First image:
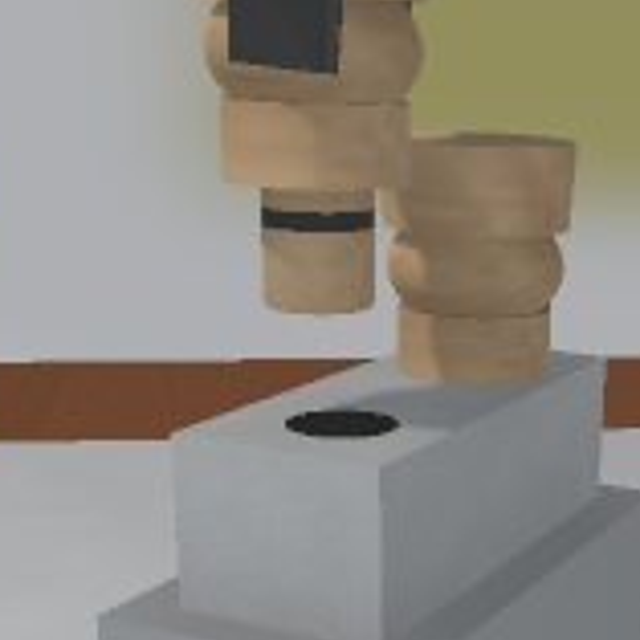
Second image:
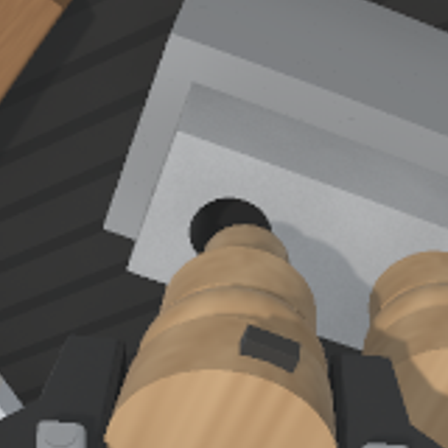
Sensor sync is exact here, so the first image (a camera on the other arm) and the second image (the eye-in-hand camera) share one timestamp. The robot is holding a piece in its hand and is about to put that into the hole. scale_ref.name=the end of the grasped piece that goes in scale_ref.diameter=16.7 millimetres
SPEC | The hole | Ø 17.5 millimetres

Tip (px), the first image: [319, 305]
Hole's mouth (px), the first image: [342, 423]
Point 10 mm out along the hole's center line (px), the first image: [341, 359]
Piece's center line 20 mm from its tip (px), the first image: [316, 170]
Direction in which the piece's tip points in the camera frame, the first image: [-0.04, 0.94, 0.34]
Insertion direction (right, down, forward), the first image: [-0.04, 0.94, 0.34]
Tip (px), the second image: [246, 260]
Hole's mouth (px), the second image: [230, 234]
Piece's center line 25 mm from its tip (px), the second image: [236, 334]
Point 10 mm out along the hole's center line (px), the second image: [227, 259]
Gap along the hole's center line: 17.3 mm
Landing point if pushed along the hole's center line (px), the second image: [251, 218]
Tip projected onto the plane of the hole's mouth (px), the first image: [321, 415]
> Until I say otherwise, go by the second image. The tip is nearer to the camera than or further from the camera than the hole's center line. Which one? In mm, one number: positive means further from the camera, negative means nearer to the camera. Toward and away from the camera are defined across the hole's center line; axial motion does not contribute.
-4.5
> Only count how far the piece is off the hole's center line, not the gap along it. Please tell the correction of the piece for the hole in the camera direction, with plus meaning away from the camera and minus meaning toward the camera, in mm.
+4.5 mm
